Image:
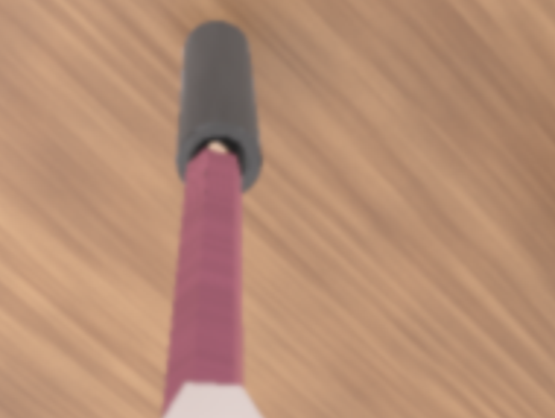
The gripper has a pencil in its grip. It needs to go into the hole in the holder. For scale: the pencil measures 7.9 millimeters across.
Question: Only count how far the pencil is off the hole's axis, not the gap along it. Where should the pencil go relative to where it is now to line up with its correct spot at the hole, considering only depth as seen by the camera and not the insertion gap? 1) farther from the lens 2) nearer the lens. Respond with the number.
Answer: 1
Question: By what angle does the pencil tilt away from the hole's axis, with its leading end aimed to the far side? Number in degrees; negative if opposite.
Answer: 1
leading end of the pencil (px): (215, 144)
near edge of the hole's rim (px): (218, 136)
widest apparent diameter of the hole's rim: 57 px
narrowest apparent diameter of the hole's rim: 52 px
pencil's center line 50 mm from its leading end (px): (207, 331)
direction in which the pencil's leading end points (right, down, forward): [0.01, -0.35, 0.94]
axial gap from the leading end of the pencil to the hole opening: 0.2 mm
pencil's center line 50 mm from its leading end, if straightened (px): (218, 337)
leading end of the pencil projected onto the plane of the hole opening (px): (215, 143)
